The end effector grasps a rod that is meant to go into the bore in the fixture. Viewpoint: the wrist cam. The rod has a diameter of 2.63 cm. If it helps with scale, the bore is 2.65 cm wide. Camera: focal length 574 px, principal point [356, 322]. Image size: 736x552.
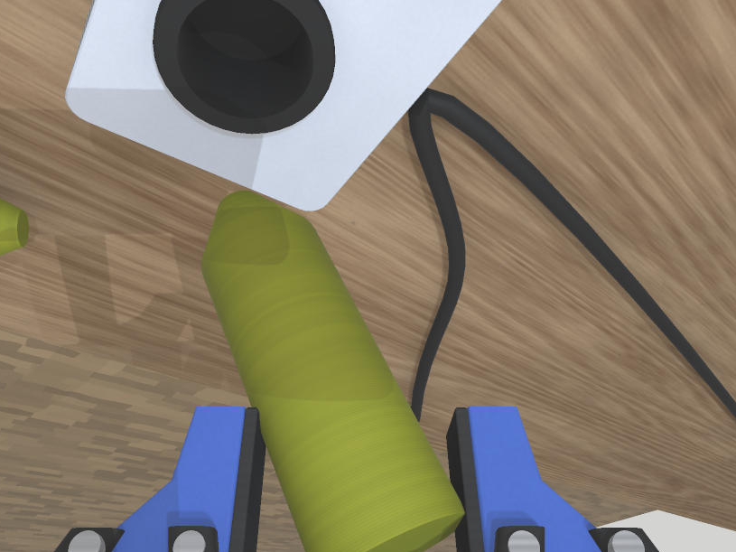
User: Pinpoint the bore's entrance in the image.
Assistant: [246, 61]

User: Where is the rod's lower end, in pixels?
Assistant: [239, 208]

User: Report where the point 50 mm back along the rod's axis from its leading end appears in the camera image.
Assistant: [319, 385]

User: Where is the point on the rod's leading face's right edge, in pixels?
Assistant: [261, 204]

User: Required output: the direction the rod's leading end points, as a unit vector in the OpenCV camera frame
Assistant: [-0.40, -0.77, 0.50]

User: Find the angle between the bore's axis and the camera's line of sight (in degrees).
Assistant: 31.9 deg

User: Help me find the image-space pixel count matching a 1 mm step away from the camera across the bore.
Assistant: 4.7

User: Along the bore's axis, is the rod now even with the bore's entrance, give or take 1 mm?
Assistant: No

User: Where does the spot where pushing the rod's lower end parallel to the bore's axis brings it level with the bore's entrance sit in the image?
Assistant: [240, 180]

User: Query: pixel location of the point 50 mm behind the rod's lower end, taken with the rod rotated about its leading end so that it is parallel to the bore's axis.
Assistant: [236, 404]

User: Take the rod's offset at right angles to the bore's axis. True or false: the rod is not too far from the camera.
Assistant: False

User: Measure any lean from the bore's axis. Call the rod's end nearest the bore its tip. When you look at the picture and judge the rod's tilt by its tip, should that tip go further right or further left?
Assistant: The tip should go further right.

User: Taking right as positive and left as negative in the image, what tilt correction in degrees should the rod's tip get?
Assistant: 17.8°
